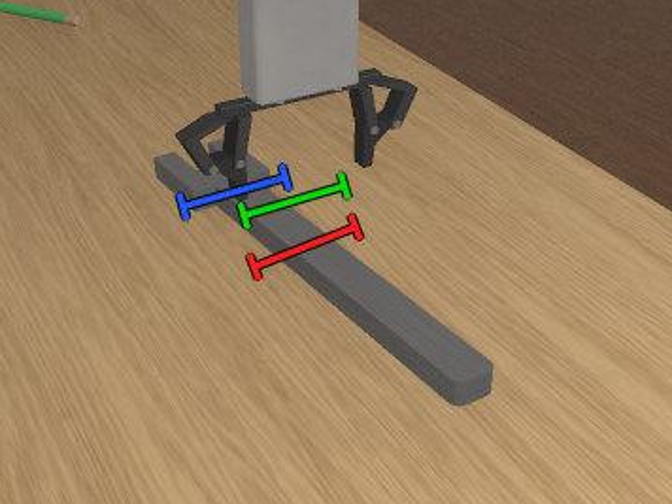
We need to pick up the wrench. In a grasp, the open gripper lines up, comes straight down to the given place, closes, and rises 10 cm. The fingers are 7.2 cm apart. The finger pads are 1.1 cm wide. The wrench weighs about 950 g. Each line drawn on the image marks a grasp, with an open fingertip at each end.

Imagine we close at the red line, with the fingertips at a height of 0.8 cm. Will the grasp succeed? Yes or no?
Yes
